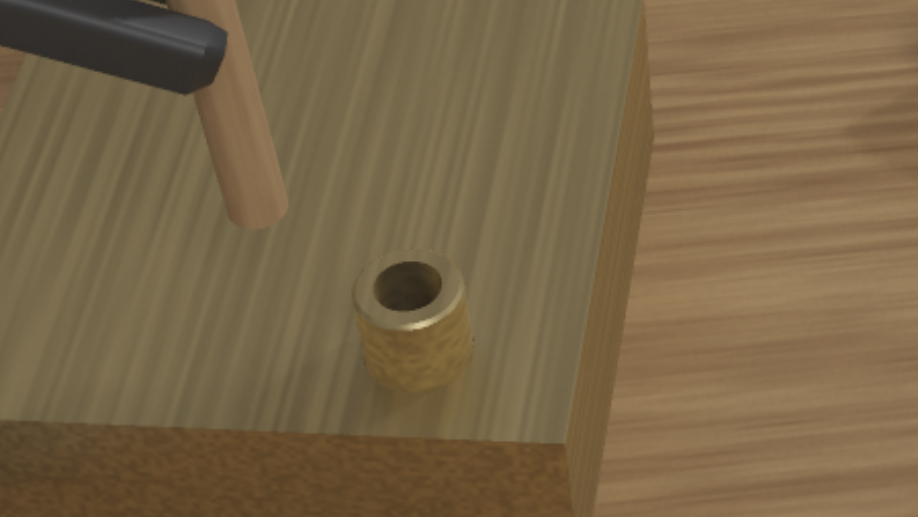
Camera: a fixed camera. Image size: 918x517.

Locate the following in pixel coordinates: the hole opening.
(407, 286)
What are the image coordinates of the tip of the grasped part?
(258, 210)
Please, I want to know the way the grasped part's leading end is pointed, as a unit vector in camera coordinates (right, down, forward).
[0.01, 0.71, 0.71]
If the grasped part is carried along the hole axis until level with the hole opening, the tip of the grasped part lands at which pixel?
(266, 244)
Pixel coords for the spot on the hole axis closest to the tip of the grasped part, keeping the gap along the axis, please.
(401, 251)
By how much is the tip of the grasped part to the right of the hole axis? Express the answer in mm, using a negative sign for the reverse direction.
-13
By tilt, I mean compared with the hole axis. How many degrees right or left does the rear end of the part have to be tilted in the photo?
2.1° right.
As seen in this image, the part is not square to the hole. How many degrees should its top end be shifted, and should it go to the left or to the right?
2.1 degrees, to the right
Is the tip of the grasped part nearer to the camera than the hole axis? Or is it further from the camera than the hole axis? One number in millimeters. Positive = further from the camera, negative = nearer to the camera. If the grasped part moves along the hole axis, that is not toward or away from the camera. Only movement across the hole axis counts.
9
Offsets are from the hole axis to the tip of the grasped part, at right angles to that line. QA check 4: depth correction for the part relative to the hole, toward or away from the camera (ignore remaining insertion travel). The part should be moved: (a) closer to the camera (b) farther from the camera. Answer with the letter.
a
